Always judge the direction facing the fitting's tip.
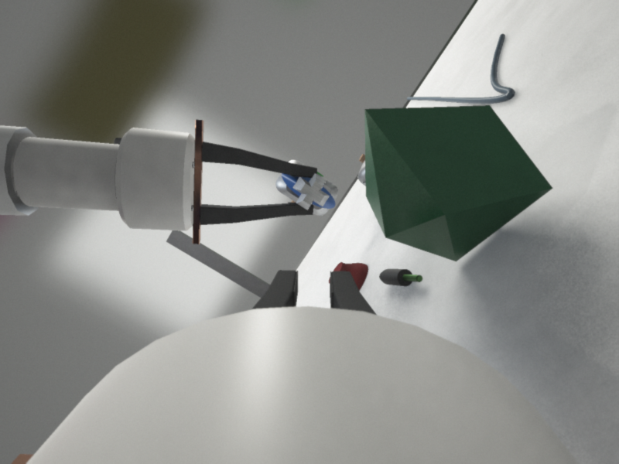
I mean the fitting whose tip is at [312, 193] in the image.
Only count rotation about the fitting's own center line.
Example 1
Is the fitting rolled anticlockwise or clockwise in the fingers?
Clockwise
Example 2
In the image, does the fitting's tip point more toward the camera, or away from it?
Toward
